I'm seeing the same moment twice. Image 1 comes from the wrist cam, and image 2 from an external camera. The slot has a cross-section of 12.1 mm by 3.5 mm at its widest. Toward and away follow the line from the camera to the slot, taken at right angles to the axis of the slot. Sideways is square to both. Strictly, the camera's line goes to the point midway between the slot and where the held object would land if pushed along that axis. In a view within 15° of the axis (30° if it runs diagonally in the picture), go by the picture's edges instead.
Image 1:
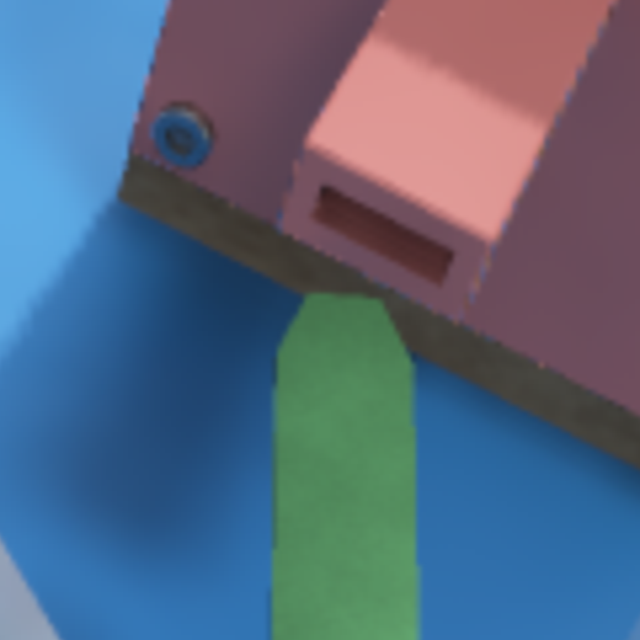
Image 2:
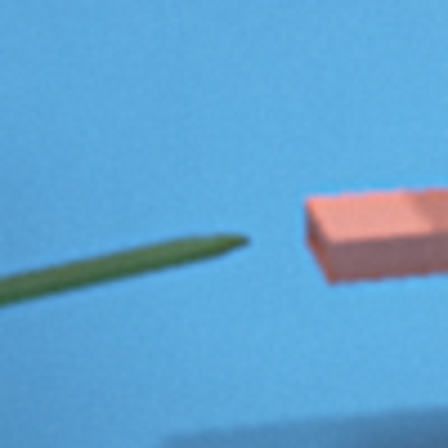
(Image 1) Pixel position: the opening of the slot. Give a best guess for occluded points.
(382, 235)
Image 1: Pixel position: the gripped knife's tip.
(343, 301)
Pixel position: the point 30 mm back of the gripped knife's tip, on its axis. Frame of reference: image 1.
(343, 573)
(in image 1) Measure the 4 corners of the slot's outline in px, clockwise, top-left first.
(322, 183), (455, 252), (441, 287), (310, 218)
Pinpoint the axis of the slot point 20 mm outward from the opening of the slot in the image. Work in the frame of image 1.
(307, 375)
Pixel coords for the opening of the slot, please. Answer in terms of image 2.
(316, 241)
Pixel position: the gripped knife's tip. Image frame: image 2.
(242, 238)
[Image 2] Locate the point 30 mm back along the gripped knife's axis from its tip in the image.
(71, 276)
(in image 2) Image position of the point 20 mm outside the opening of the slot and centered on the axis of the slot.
(194, 252)
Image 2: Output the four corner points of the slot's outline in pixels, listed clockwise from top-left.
(307, 217), (325, 247), (324, 266), (307, 236)
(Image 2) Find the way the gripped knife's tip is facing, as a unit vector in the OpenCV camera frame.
[0.78, -0.19, 0.60]
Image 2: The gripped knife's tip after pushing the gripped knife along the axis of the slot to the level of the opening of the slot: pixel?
(316, 231)
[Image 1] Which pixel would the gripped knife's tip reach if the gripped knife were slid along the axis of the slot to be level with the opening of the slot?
(388, 217)
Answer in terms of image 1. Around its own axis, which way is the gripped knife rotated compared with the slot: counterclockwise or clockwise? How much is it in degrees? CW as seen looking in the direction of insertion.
counterclockwise, 12.1°
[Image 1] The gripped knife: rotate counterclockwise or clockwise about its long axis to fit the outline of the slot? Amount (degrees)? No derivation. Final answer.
clockwise, 12.1°
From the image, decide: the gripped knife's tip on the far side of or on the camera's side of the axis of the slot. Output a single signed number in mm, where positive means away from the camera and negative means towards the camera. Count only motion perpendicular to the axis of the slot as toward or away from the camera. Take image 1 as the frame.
-1.7
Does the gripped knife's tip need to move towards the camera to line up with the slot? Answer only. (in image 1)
no
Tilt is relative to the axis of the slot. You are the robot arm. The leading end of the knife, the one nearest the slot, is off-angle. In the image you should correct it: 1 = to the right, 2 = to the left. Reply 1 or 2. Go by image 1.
1
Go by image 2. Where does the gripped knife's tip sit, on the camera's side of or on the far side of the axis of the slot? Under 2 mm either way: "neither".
neither
